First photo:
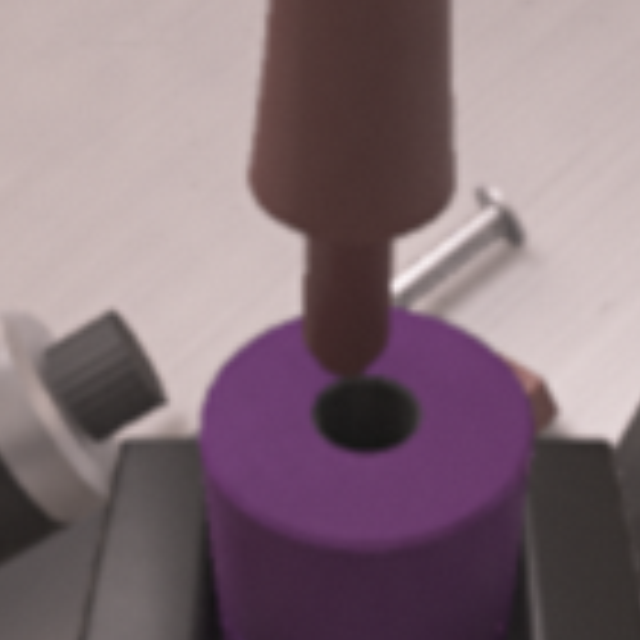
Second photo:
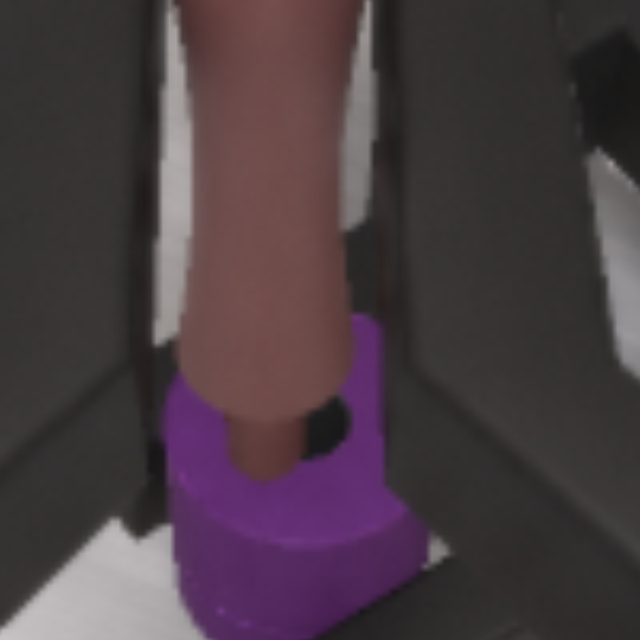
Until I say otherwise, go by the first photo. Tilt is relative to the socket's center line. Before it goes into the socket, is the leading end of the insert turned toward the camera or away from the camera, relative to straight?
away

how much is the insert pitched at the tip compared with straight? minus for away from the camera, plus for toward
-2°

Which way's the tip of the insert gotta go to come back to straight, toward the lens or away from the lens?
Toward

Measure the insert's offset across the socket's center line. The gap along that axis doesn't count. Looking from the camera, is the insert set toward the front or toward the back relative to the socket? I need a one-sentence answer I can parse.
It is set toward the back.

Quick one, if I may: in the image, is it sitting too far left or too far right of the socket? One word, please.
left

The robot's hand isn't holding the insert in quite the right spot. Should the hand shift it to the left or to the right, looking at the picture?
It should shift it to the right.

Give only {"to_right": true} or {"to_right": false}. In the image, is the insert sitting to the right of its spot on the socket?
{"to_right": false}

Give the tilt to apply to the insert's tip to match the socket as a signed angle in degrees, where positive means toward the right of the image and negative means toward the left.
+2°
